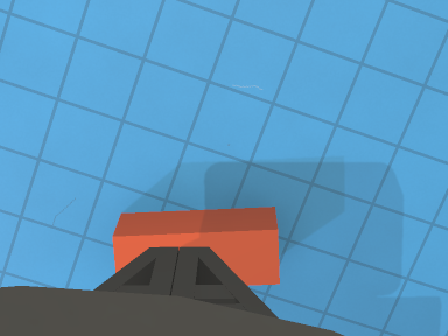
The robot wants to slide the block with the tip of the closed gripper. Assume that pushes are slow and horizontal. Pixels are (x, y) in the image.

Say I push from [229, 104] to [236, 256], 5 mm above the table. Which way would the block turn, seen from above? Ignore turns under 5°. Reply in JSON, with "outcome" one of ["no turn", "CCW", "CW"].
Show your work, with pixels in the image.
In the image, it goes mostly down.
The center of mass is at [198, 247].
The push's line passes right of the center of mass.
Pushing down, right of the center of mass, turns it clockwise.
Answer: {"outcome": "CW"}
